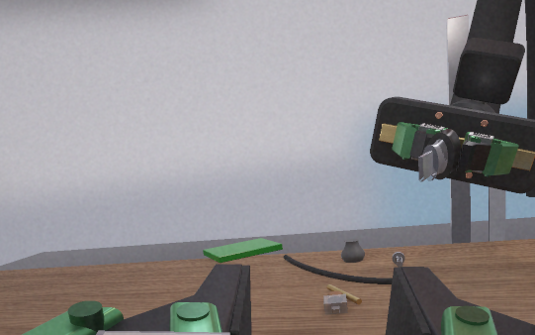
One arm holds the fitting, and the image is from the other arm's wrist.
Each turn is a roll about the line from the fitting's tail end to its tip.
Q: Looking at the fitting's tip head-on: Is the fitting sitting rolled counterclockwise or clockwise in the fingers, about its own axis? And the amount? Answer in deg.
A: 15.7° counterclockwise

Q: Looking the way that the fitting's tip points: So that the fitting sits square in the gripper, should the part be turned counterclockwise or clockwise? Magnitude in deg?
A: 15.7° counterclockwise

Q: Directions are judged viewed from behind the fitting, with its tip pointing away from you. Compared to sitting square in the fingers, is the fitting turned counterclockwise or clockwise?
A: clockwise

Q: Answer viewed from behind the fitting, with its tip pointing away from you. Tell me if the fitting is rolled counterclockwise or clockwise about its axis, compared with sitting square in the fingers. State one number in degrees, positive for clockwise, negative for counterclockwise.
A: 15.7
